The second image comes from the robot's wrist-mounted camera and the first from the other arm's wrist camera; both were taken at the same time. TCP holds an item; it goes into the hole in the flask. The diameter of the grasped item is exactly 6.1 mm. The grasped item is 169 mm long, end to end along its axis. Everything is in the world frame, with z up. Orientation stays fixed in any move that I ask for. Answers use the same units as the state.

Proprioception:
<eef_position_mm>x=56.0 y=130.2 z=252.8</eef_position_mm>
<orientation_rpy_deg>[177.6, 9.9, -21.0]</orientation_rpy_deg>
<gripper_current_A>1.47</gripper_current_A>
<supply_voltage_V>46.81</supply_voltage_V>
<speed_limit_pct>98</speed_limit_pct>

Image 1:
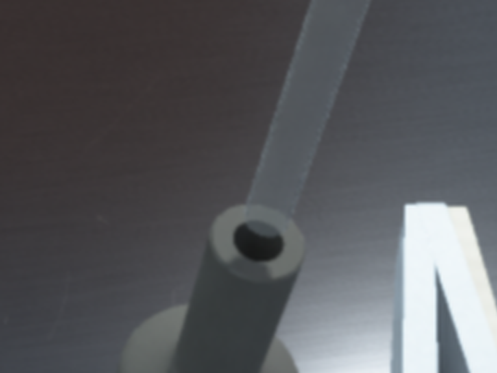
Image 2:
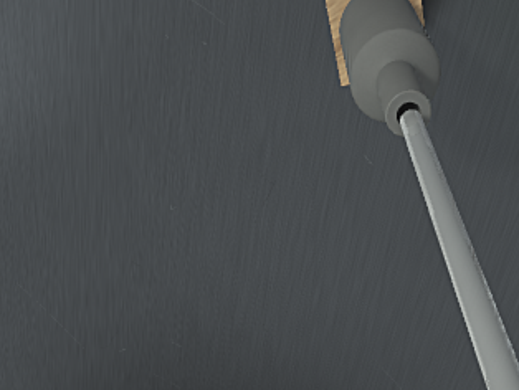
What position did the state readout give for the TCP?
x=56.0 y=130.2 z=252.8
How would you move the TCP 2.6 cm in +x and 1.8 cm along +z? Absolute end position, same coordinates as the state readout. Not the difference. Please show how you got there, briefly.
Now at x=56.0 y=130.2 z=252.8
Move by x=26.0 y=0.0 z=18.0
x: 56.0 + 26.0 = 82.0
y: 130.2 + 0.0 = 130.2
z: 252.8 + 18.0 = 270.8
=> x=82.0 y=130.2 z=270.8
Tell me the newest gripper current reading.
1.47 A
